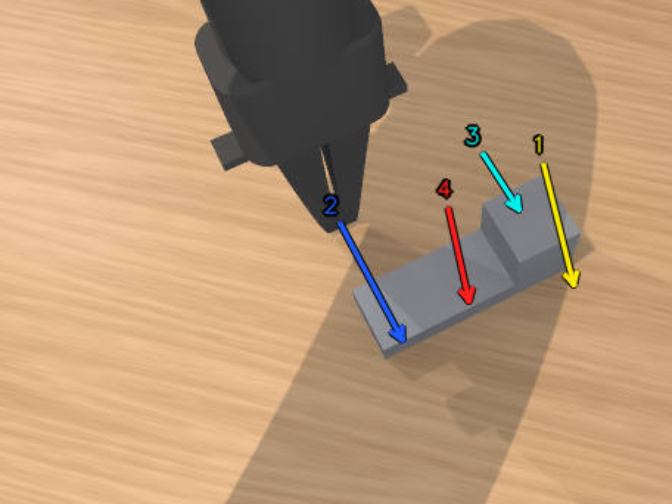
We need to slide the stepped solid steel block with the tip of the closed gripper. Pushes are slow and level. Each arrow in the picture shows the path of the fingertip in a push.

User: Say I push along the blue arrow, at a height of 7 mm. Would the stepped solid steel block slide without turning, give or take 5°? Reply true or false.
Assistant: false
